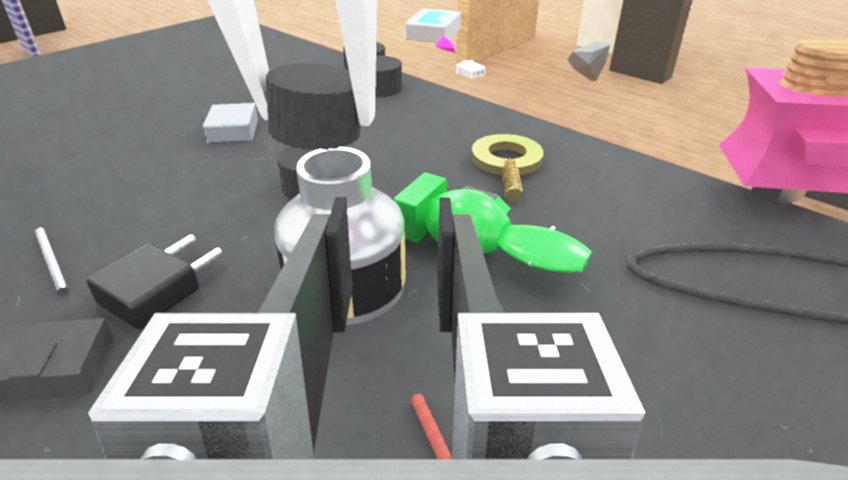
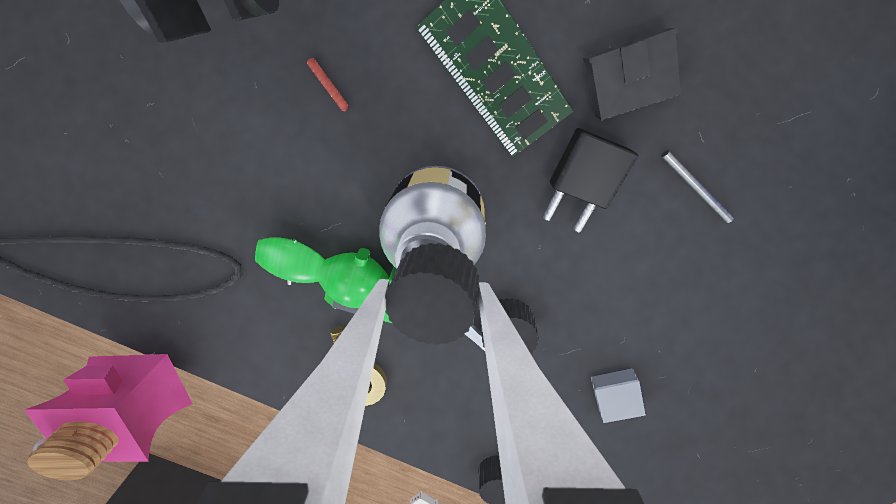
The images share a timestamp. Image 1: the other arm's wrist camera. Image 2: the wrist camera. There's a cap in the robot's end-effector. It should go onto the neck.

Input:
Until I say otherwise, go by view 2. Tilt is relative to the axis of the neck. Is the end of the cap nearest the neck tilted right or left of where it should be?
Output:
right
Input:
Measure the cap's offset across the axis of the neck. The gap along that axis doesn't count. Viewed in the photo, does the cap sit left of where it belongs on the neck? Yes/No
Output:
No
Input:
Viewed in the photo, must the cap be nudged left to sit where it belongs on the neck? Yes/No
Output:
Yes
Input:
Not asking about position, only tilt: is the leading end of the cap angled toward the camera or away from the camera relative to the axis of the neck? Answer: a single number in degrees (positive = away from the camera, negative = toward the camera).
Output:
-6
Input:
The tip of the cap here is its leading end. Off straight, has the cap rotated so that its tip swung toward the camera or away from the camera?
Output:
Toward the camera
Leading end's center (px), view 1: [314, 131]
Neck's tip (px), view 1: [333, 163]
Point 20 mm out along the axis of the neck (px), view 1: [328, 115]
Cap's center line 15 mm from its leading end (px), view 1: [315, 92]
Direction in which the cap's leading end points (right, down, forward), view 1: [-0.10, 0.83, 0.54]
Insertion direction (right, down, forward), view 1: [0.00, 0.80, 0.59]
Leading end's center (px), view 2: [438, 278]
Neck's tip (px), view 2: [426, 262]
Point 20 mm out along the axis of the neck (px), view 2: [421, 286]
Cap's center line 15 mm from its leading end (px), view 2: [431, 301]
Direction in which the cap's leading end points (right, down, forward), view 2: [0.15, -0.52, 0.84]
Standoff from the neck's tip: 13 mm
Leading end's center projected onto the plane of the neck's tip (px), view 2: [440, 263]
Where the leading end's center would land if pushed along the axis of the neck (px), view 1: [318, 161]
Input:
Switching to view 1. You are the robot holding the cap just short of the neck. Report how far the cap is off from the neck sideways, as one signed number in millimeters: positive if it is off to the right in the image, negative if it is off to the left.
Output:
-6 mm
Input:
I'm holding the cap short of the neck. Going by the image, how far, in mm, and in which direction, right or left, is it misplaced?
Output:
6 mm, left
